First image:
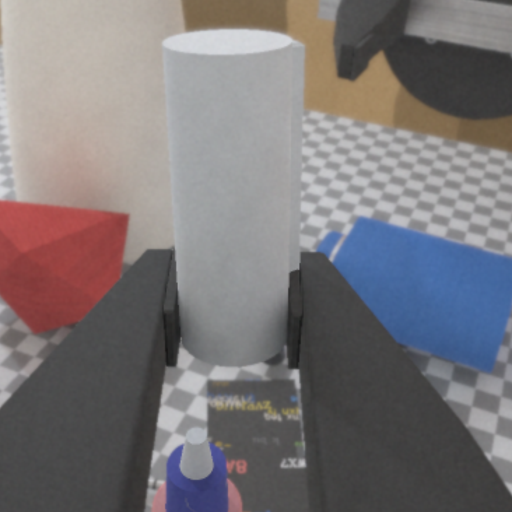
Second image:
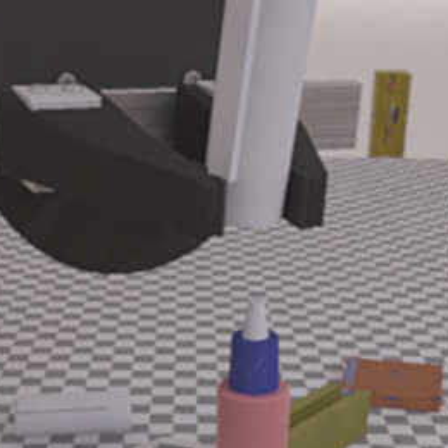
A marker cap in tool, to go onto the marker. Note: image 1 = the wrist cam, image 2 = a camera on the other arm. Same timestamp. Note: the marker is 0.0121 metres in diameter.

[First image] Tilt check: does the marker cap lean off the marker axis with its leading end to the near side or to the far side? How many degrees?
10° to the near side

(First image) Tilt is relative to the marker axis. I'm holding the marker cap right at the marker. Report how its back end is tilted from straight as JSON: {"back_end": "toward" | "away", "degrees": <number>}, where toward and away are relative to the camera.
{"back_end": "away", "degrees": 10}

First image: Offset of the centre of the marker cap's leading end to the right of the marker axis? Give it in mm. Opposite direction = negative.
6.2

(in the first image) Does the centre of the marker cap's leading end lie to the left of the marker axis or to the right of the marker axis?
Right

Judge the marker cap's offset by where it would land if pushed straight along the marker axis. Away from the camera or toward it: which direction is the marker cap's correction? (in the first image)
Toward the camera.
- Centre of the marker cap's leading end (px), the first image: (234,335)
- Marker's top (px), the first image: (196,435)
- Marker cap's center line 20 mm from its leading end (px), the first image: (231,223)
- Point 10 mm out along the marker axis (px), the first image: (195,397)
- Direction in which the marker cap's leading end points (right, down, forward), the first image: [0.02, 0.90, 0.44]
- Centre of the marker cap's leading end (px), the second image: (240,212)
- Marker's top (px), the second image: (256,300)
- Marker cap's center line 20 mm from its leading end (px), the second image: (254,117)
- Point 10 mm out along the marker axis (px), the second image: (257,256)
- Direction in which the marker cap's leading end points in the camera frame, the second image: [-0.12, 0.79, 0.60]
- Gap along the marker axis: 21.0 mm
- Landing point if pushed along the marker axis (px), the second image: (238,308)
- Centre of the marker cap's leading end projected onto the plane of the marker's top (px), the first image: (231,421)
